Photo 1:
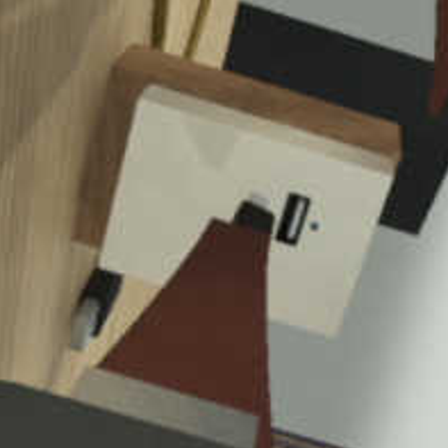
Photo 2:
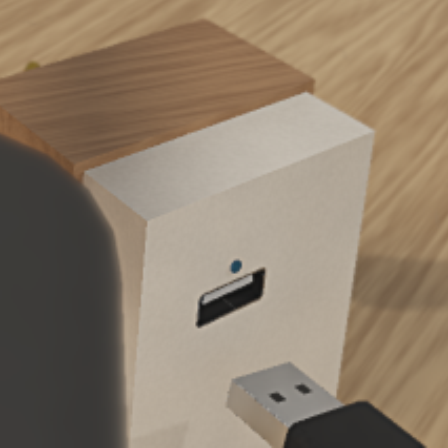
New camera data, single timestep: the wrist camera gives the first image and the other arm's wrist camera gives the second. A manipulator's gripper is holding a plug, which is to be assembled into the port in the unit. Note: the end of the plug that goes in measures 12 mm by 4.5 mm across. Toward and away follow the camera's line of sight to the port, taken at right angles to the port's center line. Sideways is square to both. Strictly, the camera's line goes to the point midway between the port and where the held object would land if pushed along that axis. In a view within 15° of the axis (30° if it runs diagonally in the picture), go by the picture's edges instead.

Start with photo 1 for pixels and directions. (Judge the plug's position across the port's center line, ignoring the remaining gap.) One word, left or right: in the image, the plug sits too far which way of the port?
left
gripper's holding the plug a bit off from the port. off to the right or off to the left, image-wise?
to the left
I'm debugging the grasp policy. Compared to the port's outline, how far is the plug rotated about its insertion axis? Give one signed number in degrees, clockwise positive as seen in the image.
11°
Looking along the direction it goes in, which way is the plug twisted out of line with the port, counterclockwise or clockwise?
It's twisted 11° clockwise out of line.
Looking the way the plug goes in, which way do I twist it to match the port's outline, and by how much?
Counterclockwise, 11°
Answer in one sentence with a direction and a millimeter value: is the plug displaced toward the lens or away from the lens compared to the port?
It is displaced 1 mm toward the lens.
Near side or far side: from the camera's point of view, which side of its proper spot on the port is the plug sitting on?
Near side
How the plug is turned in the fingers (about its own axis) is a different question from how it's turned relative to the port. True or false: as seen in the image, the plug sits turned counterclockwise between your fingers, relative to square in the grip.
False
